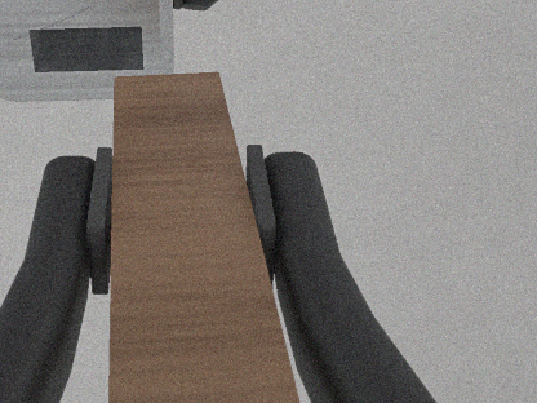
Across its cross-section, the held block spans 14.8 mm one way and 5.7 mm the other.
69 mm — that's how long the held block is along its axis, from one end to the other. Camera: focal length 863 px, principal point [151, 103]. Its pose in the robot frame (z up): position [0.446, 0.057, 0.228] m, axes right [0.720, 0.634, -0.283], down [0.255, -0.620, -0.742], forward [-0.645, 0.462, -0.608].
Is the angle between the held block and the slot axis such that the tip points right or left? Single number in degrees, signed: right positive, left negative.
-1
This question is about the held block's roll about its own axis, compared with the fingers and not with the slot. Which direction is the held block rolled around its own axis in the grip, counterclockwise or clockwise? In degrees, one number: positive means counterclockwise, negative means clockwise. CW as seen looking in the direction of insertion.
0
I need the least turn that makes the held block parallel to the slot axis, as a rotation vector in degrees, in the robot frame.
[8, 7, -5]
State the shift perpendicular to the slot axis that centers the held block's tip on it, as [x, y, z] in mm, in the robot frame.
[-8.8, -7.7, 2.9]
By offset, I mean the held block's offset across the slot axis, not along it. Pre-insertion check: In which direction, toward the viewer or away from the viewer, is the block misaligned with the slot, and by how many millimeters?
Toward the viewer, 1.2 mm
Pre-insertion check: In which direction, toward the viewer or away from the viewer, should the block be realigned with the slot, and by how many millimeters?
Away from the viewer, 1.2 mm
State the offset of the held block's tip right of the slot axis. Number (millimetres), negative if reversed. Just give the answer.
12.0
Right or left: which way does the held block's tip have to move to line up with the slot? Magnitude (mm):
left, 12.0 mm
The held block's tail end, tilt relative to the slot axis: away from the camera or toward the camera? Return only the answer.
toward
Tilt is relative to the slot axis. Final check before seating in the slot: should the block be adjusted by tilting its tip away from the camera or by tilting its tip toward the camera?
It should be adjusted by tilting its tip 12° toward the camera.
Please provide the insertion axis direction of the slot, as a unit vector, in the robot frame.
[-0.66, 0.75, -0.02]
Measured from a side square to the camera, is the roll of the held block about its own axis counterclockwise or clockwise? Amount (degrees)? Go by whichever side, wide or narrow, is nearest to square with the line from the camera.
clockwise, 4 degrees
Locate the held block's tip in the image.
[167, 92]
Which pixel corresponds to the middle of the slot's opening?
[87, 49]
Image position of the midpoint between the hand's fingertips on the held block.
[179, 176]
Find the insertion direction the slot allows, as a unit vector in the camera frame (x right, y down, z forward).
[0.00, -0.62, 0.79]
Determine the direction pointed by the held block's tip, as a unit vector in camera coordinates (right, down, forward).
[-0.03, -0.44, 0.90]
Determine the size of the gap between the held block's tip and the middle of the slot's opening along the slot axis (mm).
11.3 mm
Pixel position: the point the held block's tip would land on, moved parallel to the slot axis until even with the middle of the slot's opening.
[166, 47]
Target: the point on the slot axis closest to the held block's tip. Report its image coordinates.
[82, 95]
